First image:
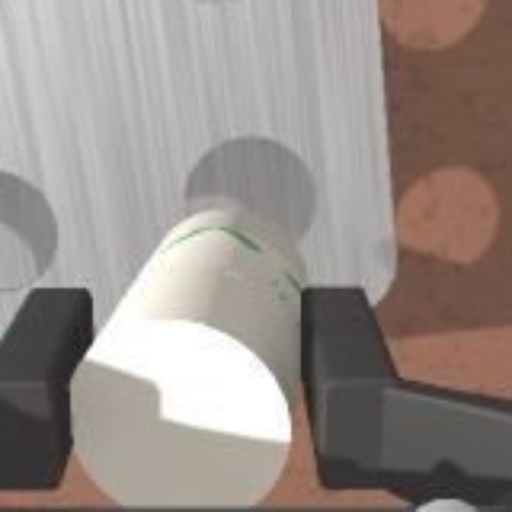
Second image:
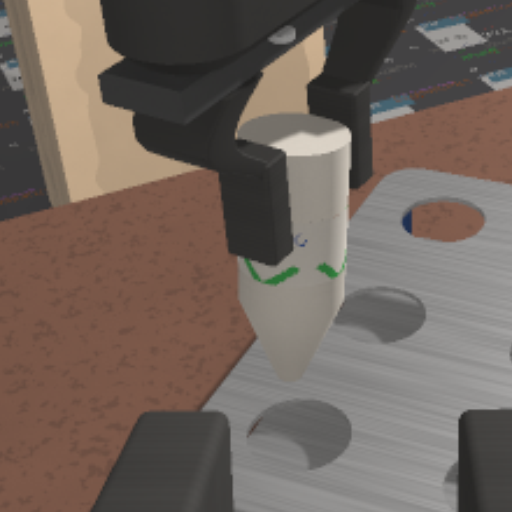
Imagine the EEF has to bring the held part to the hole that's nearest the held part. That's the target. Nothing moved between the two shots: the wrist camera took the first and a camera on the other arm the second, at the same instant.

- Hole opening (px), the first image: (250, 201)
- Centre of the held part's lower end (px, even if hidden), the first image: (246, 240)
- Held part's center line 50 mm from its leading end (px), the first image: (192, 381)
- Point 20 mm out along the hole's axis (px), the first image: (253, 236)
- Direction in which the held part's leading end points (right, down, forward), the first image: [0.16, -0.27, 0.95]
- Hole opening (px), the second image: (299, 434)
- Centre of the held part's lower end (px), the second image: (289, 374)
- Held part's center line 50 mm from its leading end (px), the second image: (293, 175)
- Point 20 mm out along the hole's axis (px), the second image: (292, 369)
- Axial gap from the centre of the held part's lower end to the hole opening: 17 mm
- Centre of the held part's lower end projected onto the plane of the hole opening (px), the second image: (295, 429)
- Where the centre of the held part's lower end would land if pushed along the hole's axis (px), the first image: (244, 210)
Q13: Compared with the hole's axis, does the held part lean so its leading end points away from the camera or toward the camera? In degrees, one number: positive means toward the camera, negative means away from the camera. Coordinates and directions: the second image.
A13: 6
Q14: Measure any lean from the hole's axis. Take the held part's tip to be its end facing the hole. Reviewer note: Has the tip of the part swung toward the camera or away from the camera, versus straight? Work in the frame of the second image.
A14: The tip has swung 6° toward the camera.
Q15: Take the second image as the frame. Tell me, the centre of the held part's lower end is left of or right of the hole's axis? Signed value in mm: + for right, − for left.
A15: -1
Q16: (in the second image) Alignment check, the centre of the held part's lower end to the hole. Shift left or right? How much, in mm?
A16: Right, 1 mm
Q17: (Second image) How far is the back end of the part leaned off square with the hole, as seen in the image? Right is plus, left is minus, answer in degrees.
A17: 6°
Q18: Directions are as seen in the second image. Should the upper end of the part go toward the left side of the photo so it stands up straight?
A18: Yes
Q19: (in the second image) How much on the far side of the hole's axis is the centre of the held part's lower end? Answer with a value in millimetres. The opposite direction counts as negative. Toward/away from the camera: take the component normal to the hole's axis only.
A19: 2
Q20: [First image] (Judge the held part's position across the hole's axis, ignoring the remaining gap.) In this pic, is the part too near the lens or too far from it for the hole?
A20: Too far
